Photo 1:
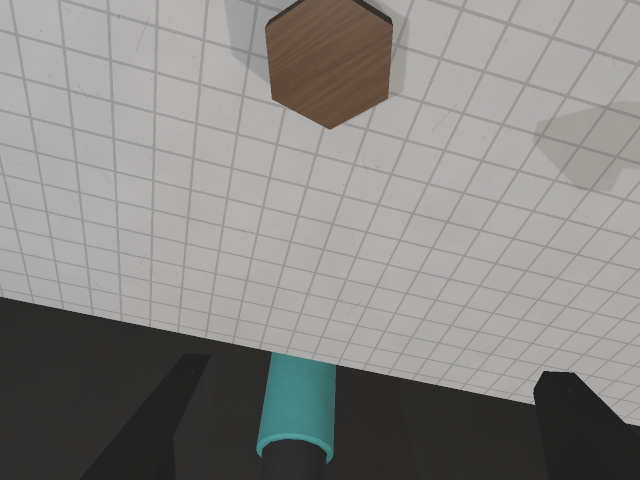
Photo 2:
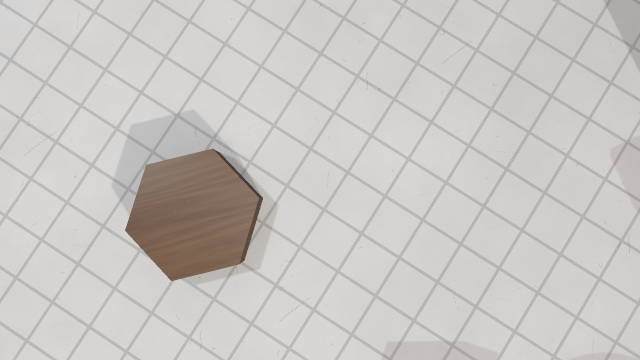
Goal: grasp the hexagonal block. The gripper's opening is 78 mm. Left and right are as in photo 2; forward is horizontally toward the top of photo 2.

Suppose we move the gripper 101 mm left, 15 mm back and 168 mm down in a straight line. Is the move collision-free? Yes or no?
Yes
